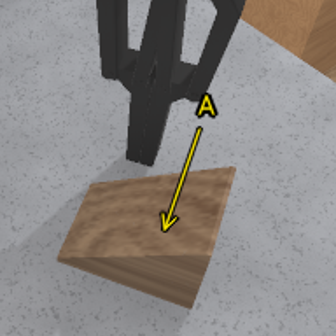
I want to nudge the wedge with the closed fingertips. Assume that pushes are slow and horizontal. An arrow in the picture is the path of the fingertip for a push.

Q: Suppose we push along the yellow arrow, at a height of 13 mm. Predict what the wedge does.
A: It slides along with almost no turn.
